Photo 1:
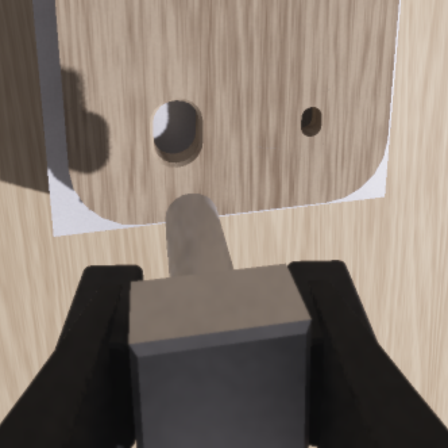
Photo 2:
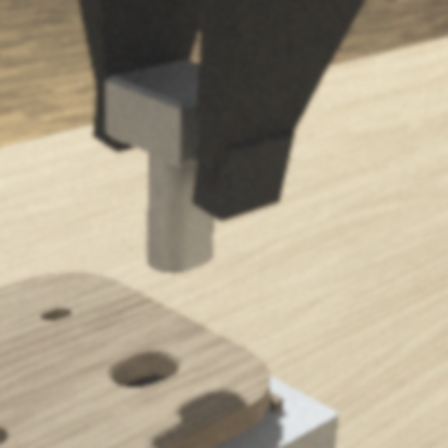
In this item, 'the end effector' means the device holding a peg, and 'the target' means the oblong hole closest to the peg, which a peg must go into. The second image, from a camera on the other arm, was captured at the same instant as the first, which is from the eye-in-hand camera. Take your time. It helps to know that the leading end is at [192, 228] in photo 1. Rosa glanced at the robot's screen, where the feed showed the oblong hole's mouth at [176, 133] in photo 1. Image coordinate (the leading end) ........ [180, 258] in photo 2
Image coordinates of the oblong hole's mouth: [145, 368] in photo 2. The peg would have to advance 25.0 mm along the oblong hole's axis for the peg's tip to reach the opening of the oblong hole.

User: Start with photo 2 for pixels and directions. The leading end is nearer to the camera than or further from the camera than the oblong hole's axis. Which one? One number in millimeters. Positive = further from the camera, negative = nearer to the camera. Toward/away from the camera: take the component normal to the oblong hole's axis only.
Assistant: 6.8

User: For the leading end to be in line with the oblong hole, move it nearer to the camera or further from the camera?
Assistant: Nearer

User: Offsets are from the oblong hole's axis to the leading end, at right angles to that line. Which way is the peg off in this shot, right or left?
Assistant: It's off to the right.

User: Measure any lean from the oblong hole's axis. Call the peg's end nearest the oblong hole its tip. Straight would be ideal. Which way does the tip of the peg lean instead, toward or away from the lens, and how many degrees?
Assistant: Away from the lens, 3°

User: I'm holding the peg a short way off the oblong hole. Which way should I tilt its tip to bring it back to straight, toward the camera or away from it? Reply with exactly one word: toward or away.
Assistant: toward

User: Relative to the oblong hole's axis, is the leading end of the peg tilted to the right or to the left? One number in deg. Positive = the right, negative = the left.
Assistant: -1

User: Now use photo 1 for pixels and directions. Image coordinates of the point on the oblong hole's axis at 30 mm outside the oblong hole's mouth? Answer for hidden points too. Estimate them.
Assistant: [196, 195]

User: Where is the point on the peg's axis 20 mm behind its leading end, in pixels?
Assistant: [204, 297]

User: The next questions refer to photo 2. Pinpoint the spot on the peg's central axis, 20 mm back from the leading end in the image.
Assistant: [182, 175]

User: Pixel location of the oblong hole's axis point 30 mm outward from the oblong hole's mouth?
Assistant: [142, 250]

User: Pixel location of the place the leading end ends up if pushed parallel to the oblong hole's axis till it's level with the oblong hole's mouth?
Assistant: [179, 354]

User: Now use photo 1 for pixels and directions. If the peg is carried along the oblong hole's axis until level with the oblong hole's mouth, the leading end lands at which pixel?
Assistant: [177, 171]
